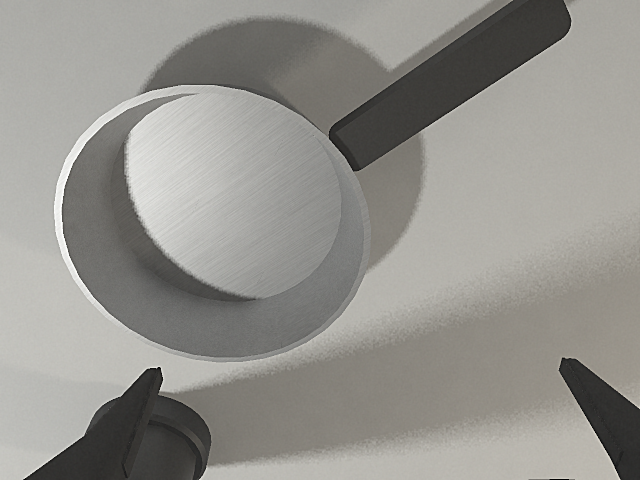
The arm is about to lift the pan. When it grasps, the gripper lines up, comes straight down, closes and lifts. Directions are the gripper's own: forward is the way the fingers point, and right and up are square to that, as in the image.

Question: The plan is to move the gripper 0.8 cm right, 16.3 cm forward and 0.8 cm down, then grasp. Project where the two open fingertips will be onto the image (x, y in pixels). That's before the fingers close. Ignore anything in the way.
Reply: (256, 170) and (446, 166)

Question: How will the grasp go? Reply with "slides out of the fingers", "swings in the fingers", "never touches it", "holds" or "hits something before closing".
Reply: swings in the fingers

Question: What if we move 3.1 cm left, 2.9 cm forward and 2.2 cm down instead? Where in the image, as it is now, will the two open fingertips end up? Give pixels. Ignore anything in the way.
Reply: (101, 362) and (415, 355)
